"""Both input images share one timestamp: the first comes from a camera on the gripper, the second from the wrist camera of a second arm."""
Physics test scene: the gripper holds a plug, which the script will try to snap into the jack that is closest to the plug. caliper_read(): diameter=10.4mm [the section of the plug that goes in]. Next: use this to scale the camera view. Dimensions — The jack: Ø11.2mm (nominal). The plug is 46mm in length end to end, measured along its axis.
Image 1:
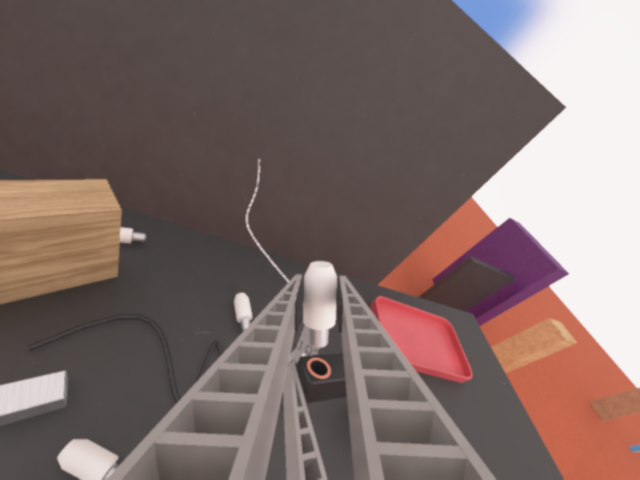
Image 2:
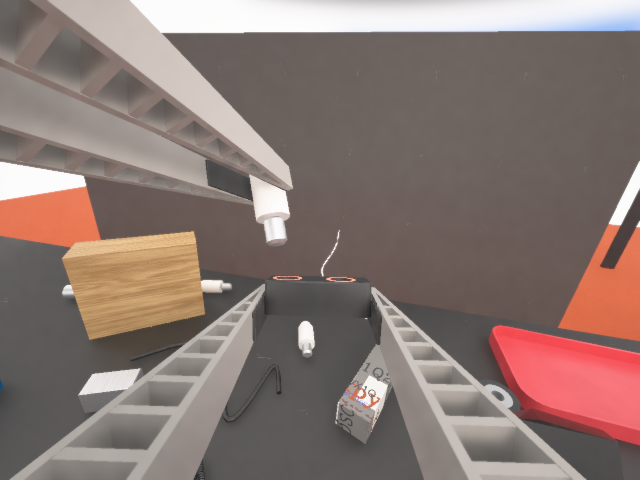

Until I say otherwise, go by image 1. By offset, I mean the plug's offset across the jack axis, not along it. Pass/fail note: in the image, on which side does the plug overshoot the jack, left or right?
Left
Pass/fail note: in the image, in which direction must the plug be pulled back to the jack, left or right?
Right
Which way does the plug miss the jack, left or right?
left
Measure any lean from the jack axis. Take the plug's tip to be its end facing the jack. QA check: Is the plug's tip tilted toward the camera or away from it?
The tip is tilted 1.6° toward the camera.
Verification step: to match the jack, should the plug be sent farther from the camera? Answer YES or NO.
YES
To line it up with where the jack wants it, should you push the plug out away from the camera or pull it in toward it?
Push out
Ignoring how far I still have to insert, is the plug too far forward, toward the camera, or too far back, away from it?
It's too far forward.
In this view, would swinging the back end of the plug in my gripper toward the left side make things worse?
Yes
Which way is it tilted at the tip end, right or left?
right
